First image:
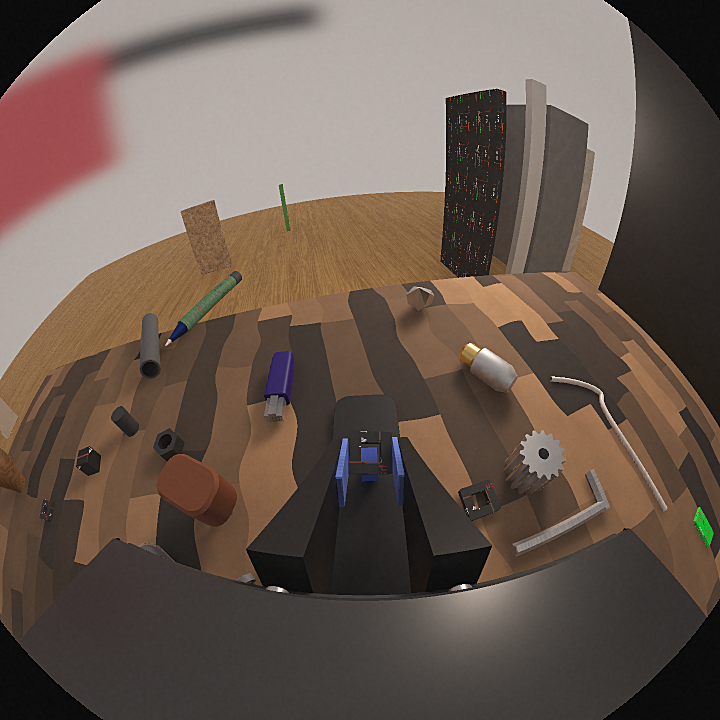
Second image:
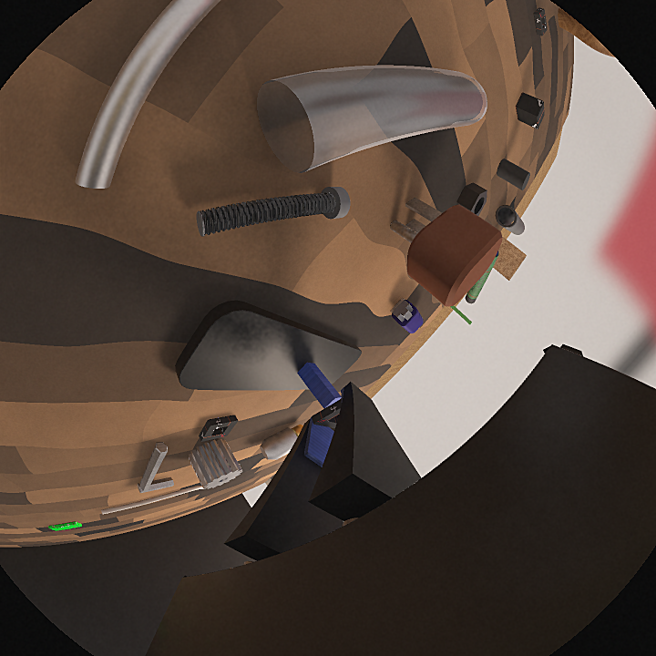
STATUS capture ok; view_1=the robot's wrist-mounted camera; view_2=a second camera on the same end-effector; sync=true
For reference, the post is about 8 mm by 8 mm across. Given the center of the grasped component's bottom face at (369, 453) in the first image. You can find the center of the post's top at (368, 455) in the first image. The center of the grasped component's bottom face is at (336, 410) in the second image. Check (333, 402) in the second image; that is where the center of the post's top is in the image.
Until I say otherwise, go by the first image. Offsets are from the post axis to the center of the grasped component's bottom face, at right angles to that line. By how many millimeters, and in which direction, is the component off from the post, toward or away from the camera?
1 mm toward the camera
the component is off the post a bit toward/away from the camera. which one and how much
toward, 1 mm
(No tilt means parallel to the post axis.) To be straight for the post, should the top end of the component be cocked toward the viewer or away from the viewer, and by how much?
Away from the viewer, 18.5°
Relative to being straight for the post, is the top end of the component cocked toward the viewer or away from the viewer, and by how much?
Toward the viewer, 18.5°
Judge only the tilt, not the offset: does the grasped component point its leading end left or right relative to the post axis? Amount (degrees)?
Left, 10.4 degrees
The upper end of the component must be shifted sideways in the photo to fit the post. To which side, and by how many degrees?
Left, 10.4°
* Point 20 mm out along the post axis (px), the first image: (367, 433)
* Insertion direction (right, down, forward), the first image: [0.07, 0.72, 0.69]
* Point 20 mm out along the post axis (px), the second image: (358, 434)
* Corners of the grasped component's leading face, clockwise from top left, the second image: (310, 416), (342, 397), (361, 405), (332, 421)
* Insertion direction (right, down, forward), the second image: [-0.58, -0.67, 0.46]
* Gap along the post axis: 5 mm
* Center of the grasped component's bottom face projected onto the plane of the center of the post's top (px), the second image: (331, 403)
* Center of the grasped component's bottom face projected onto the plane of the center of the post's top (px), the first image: (369, 457)
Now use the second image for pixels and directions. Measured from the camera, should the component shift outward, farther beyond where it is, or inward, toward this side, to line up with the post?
Outward
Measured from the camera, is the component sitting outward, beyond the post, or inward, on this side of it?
Inward
